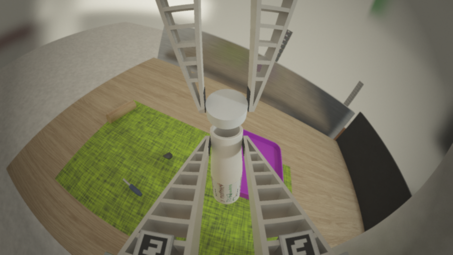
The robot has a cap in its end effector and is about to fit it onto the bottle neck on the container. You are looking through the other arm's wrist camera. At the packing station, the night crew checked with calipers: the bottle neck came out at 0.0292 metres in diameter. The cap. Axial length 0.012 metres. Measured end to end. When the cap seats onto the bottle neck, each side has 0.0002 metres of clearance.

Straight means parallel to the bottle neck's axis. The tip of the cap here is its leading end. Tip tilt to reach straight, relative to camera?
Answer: 21° toward the camera.
